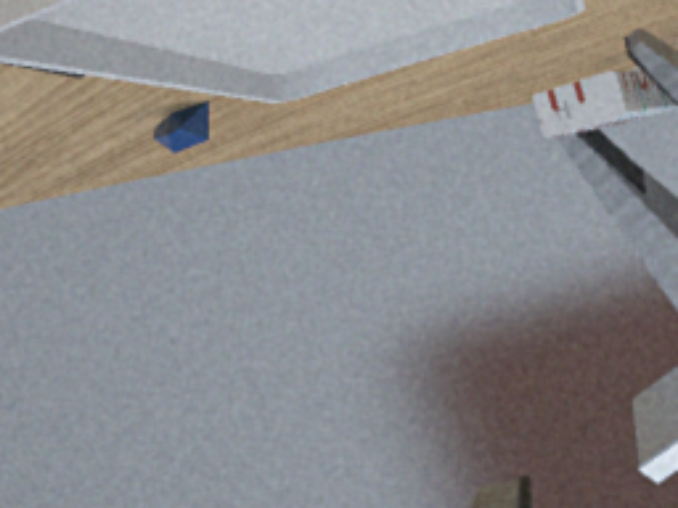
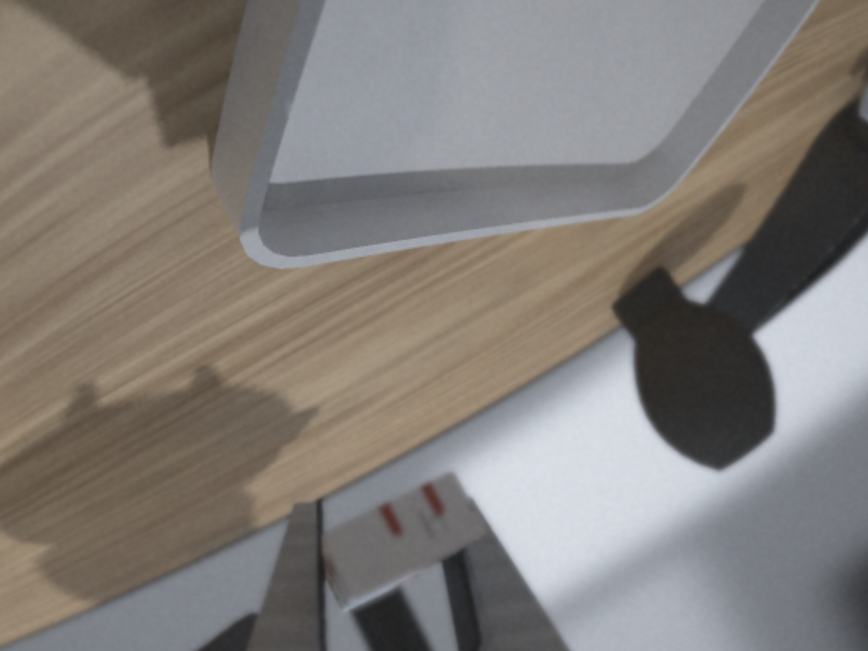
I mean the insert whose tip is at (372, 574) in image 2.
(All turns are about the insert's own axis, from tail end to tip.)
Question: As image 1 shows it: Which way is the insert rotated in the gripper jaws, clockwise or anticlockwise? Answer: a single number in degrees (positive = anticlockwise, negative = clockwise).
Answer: -24
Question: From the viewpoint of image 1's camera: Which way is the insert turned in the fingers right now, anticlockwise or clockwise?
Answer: Clockwise
